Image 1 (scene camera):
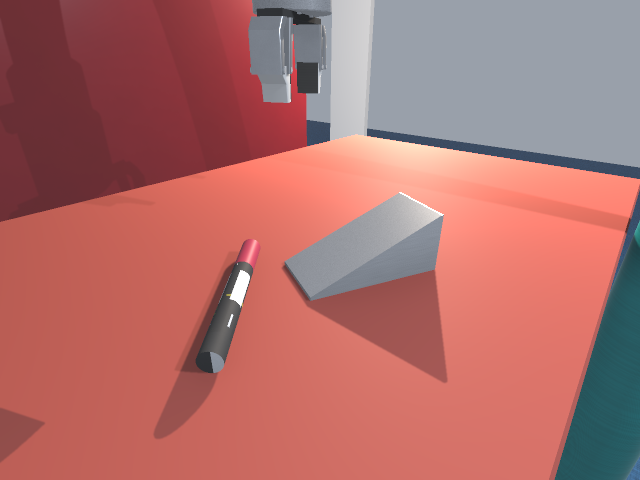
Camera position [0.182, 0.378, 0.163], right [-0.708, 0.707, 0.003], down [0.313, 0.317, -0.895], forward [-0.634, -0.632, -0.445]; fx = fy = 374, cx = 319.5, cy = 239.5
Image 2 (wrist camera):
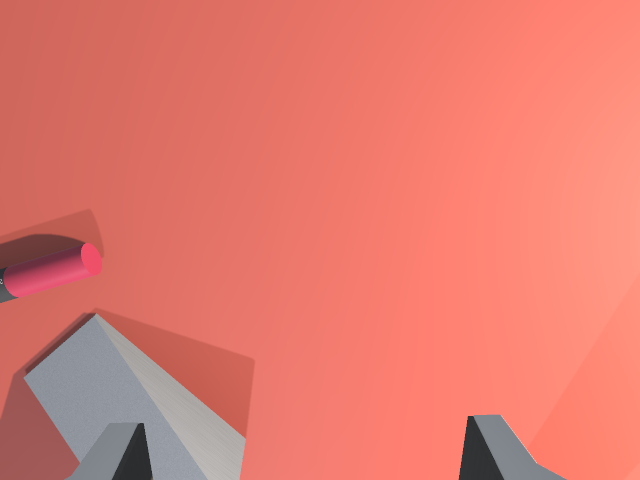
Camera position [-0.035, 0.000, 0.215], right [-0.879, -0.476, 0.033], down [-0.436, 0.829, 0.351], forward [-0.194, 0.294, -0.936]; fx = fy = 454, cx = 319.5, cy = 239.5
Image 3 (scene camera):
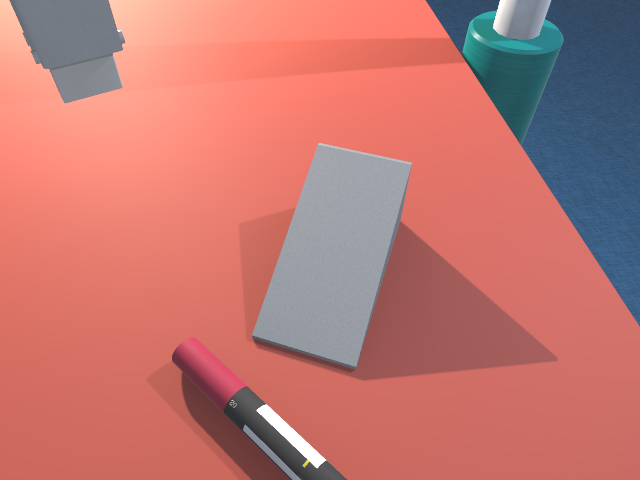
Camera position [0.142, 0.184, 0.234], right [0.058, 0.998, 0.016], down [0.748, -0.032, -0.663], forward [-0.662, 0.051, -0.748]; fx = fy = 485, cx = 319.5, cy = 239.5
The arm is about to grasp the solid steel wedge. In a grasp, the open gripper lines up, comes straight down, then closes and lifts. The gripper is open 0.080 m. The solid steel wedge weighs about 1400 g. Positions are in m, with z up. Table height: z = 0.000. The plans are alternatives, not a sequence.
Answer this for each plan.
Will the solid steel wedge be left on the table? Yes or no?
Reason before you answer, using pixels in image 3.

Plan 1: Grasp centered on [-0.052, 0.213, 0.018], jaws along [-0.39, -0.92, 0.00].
Open fingertips: [281, 218] and [408, 252]
Their height above the table: 0.018 m
Way in: clear.
The fingers overlap it by 0.021 m from their tips.
Width at the pads: 0.058 m
Once gripped, the pads press on it head-on.
Weight: about 1400 g
Center of mass: [343, 235], 0.000 m horizontally from the middle of where it's gripped
The pads can hold that.
Answer: No

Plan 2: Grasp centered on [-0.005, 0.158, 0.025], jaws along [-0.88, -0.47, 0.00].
Open fingertips: [215, 247] and [283, 357]
Their height above the table: 0.025 m
Way in: clear.
Between the pads: nothing. They close 0.014 m short of it.
Answer: Yes

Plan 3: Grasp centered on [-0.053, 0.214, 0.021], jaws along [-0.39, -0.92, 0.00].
Open fingertips: [283, 214] and [410, 248]
Their height above the table: 0.021 m
Way in: clear.
The fingers overlap it by 0.018 m from their tips.
Width at the pads: 0.058 m
Once gripped, the pads press on it head-on.
Weight: about 1400 g
Center of mass: [343, 235], 0.001 m horizontally from the middle of where it's gripped
The pads can hold that.
Answer: No
